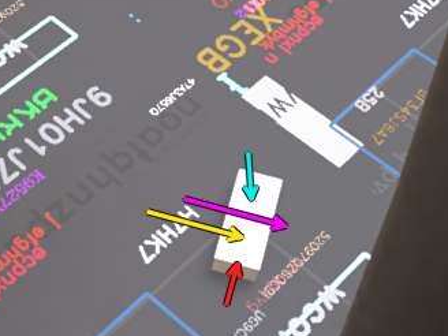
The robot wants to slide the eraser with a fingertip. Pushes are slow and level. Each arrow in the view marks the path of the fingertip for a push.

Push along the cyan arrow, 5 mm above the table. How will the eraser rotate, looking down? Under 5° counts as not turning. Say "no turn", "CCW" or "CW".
no turn
